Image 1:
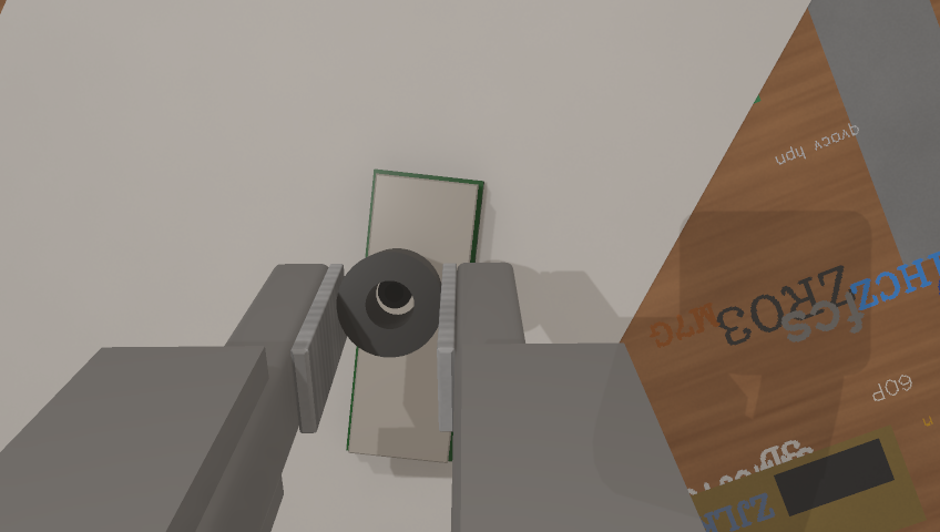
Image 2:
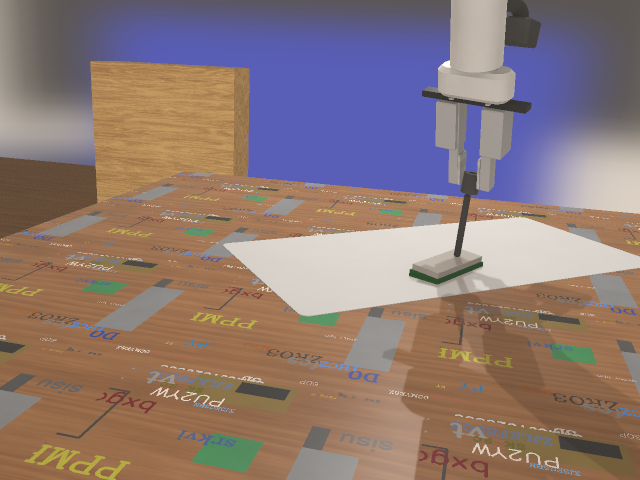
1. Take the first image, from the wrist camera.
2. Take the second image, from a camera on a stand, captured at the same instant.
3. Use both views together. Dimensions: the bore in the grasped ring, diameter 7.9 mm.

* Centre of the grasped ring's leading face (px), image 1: x=397, y=293
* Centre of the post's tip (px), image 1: x=394, y=292
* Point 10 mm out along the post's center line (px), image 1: x=388, y=299
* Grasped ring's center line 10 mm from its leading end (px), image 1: x=393, y=299
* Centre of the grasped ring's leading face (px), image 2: x=468, y=192
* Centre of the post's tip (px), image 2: x=467, y=194
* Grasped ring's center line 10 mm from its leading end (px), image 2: x=471, y=182
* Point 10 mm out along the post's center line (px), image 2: x=469, y=184
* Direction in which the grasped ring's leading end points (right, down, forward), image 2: [-0.14, 0.94, 0.32]
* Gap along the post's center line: 2.0 mm
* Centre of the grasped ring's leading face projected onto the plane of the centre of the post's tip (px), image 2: x=468, y=194
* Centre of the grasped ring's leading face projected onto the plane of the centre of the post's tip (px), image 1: x=398, y=292

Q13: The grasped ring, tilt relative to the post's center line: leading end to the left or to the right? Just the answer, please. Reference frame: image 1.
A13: Left

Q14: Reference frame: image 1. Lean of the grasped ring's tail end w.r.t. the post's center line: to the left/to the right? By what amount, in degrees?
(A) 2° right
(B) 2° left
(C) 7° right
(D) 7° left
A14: A

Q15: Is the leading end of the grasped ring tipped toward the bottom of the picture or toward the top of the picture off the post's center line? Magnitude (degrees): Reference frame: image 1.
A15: 1° down

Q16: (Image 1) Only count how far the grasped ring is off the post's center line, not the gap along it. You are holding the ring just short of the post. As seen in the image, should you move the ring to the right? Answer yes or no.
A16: No

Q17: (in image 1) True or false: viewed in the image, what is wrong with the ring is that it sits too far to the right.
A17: True
